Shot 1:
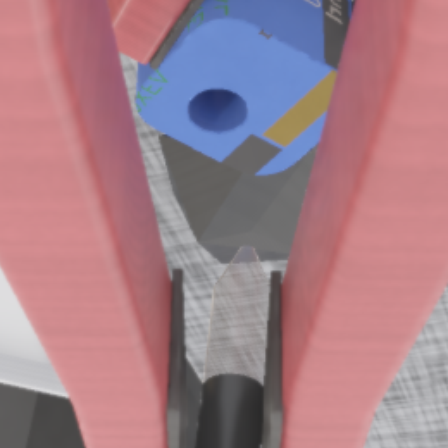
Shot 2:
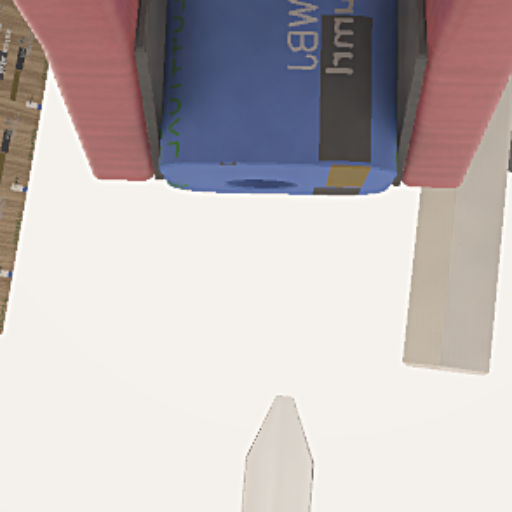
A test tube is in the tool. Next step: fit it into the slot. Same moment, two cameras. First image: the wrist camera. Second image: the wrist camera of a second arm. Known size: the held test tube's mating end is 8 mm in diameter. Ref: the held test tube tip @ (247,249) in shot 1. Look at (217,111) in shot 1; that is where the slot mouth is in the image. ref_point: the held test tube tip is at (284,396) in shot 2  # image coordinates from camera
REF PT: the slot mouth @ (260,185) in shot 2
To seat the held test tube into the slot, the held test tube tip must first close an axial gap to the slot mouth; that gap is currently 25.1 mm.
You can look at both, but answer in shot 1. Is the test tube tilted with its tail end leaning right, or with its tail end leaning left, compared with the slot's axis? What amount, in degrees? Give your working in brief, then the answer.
Leading end at (247,249)
30 mm back along its center line: (228,442)
If it were straight, that would be at (246,442)
The difference has a component of 17.4 px left
At about 8.09 px/mm, that's 17.4 / 8.09 = 2.2 mm
Its tail end leans asin(2.2 / 30) = 4° that way, so its leading end points right
Answer: 4° left
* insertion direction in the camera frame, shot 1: [0.01, -0.86, 0.51]
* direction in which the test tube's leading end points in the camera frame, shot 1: [0.08, -0.86, 0.51]
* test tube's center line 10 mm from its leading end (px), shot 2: (277,485)
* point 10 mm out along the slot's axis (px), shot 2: (257,267)
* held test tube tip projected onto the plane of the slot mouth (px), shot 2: (289,182)
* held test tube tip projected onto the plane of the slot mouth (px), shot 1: (248,112)

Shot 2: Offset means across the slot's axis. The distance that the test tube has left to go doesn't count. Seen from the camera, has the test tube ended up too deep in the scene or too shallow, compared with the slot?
Too shallow

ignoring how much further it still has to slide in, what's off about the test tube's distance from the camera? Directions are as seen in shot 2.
it's too close

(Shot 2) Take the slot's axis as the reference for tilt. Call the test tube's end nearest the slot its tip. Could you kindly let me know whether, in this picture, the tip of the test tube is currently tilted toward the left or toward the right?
The tip is tilted toward the right.
